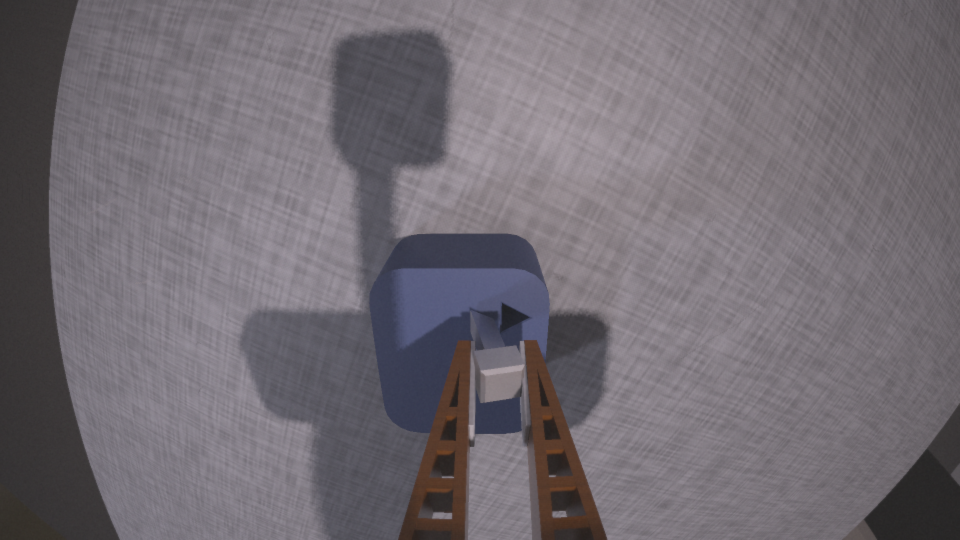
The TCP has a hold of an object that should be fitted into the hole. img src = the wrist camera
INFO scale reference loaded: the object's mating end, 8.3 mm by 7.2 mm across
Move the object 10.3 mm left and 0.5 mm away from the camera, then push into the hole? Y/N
No. That move goes the wrong way. Swing the object's back end 12° left and 6° towards the camera, pivoting on its tip. Move the object 10.3 mm right and 0.5 mm away from the camera. Then slide it straight in.

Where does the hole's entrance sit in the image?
[511, 318]

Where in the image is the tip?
[477, 319]

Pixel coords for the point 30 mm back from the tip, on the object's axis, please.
[502, 384]

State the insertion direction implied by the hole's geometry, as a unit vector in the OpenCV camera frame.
[0.00, -0.39, 0.92]

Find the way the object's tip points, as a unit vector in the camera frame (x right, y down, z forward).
[-0.22, -0.47, 0.86]

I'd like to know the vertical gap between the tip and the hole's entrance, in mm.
1.1 mm

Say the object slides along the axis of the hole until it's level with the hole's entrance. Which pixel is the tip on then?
[478, 318]

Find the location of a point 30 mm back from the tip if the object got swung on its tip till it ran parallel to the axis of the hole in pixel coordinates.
[476, 377]

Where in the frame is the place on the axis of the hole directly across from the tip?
[511, 319]

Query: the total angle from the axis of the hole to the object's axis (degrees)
14°
